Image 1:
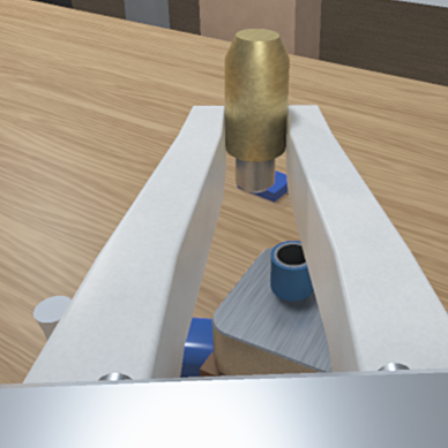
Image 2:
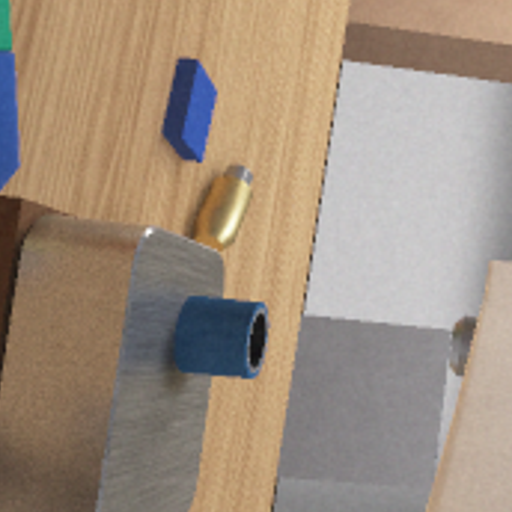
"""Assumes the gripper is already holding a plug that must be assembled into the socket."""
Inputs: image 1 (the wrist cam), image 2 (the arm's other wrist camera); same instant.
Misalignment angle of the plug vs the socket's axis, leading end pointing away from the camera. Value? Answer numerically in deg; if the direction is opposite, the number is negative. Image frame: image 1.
1
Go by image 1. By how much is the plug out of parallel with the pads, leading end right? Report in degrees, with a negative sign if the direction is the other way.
-1
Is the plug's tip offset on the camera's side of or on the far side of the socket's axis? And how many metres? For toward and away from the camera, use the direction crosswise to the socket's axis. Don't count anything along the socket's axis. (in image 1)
0.0215 m to the camera's side
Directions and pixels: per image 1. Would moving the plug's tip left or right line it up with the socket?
right
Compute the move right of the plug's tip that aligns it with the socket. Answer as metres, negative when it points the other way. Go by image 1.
0.0138
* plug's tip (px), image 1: (255, 185)
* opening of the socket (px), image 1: (293, 254)
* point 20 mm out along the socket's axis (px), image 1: (294, 211)
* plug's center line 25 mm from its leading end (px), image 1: (256, 114)
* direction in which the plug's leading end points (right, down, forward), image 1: [-0.04, 0.91, 0.41]
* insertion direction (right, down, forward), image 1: [-0.02, 0.92, 0.40]
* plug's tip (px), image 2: (451, 344)
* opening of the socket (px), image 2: (257, 340)
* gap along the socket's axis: 0.0446 m
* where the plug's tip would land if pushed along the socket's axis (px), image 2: (225, 321)
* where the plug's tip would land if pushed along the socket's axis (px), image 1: (255, 294)
